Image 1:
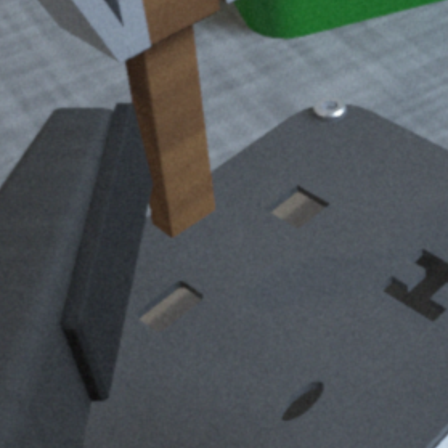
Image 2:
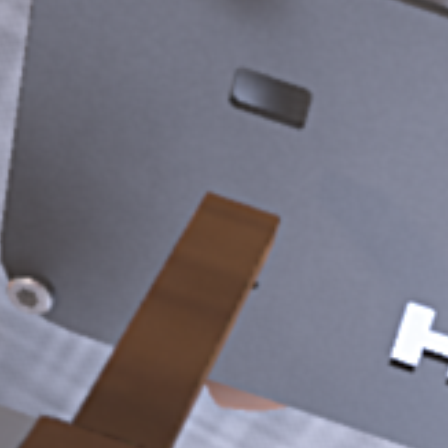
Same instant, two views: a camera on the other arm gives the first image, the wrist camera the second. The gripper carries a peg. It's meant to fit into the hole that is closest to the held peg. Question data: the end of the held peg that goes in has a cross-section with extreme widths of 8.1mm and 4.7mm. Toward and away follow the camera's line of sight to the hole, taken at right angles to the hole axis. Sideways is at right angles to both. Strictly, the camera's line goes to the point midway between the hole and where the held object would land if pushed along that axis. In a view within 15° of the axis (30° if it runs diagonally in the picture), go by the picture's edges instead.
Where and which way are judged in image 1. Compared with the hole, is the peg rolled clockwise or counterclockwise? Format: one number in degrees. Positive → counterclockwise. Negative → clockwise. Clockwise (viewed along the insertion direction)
-2
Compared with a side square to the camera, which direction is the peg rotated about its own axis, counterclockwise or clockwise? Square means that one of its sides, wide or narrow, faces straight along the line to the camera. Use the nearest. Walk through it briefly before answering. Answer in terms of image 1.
Across its tip, its midline runs from [164, 231] to [203, 205]
Square to the camera, that would run from [158, 222] to [209, 214]
So it's rolled about 34° counterclockwise
So: counterclockwise
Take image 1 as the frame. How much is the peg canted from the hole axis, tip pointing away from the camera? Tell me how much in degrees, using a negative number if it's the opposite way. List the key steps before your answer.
If it were straight, the peg would be seen about 47° from end-on
It's seen about 48° from end-on
Its tail end leans 48 - 47 = 1° away from the camera, so its tip points towards the camera
So: -1
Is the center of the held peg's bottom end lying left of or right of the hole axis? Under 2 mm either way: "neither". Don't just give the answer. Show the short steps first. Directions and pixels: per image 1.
Tip at [184, 218], hole at [170, 305]
Gap along the axis ≈ 17.0 mm
Pushed straight in, it lands at [200, 300]
Its miss has a component of 31.1 px right
Scale that way ≈ 6.82 px/mm
Offset = 31.1 / 6.82 = 4.6 mm
So: right
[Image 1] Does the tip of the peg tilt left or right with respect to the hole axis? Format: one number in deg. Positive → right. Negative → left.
-2
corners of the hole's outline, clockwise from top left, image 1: [133, 314], [180, 278], [205, 296], [158, 333]
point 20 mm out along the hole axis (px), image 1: [148, 208]
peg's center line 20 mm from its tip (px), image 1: [168, 105]
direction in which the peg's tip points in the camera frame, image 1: [-0.01, 0.80, 0.59]
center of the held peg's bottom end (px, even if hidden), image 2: [241, 217]
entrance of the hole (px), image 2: [270, 98]
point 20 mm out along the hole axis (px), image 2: [201, 202]
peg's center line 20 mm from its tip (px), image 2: [167, 354]
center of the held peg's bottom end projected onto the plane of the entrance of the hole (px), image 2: [295, 128]
